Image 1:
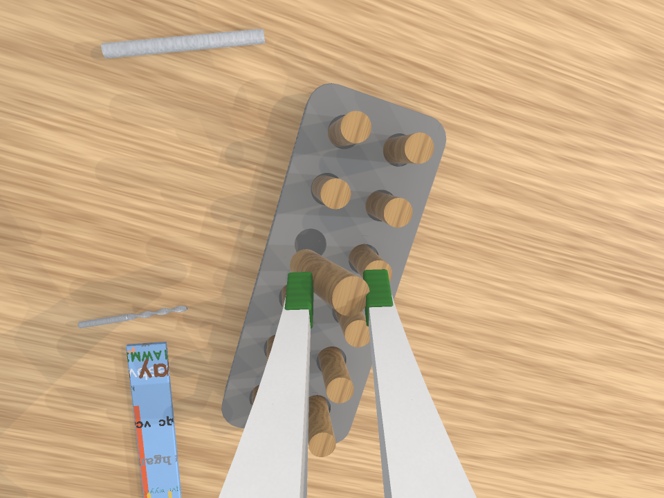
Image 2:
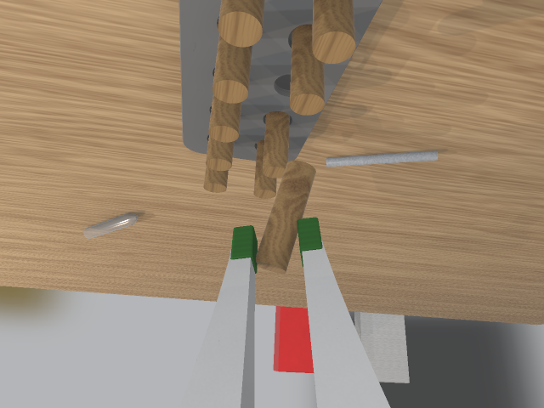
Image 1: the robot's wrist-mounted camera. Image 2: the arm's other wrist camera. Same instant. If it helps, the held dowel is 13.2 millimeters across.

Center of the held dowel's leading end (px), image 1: (305, 264)
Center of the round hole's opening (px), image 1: (310, 244)
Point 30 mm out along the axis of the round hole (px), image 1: (316, 256)
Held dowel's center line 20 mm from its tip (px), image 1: (322, 276)
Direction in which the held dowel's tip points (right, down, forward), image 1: [-0.38, -0.19, 0.91]
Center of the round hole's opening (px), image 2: (290, 85)
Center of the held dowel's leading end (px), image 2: (301, 168)
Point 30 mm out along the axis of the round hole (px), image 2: (288, 139)
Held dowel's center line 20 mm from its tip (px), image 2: (288, 209)
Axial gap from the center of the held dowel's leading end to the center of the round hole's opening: 44.7 mm
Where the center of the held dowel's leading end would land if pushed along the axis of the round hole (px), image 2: (302, 85)
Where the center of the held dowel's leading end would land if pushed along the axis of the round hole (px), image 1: (299, 245)
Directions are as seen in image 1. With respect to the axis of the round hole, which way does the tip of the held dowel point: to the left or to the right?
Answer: Left
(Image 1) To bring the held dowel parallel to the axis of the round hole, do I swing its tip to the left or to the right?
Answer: Right
